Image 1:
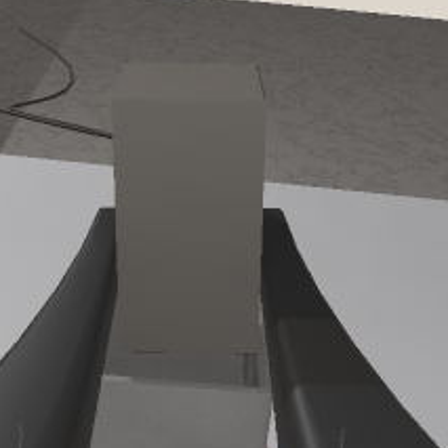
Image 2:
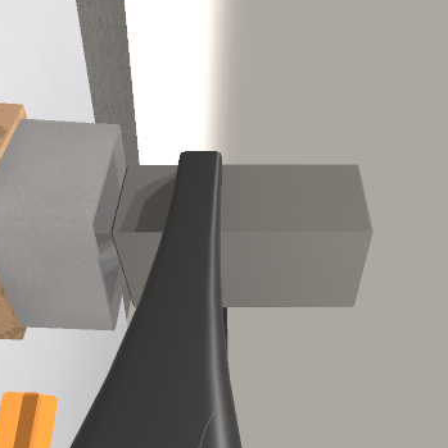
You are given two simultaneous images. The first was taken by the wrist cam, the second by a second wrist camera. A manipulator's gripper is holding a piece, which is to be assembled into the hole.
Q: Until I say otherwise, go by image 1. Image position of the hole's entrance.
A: [178, 330]
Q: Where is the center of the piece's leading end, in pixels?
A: [189, 320]
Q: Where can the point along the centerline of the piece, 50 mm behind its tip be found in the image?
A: [190, 83]
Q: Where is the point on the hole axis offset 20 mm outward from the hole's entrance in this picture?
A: [187, 242]
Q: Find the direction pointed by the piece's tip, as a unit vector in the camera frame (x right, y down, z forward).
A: [0.00, 0.96, 0.29]
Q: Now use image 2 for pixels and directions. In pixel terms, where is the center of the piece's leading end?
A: [129, 238]
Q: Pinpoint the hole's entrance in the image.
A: [116, 230]
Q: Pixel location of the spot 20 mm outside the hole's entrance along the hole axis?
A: [207, 235]
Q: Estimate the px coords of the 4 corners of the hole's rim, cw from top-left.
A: [118, 138], [131, 235], [115, 317], [95, 223]
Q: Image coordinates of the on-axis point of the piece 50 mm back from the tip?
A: [353, 237]
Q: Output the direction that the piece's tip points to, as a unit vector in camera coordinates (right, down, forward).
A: [-1.00, 0.00, 0.00]
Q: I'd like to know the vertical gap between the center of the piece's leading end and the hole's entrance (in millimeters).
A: 3 mm
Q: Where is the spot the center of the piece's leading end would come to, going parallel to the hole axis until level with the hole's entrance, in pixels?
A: [117, 237]
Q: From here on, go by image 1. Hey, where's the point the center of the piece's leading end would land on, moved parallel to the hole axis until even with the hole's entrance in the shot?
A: [188, 331]
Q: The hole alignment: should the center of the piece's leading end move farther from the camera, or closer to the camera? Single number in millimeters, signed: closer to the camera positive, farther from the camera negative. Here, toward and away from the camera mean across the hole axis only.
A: 0
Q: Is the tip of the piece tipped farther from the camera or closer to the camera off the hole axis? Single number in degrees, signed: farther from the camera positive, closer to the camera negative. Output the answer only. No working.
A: 0
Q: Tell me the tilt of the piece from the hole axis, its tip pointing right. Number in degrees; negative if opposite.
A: 5
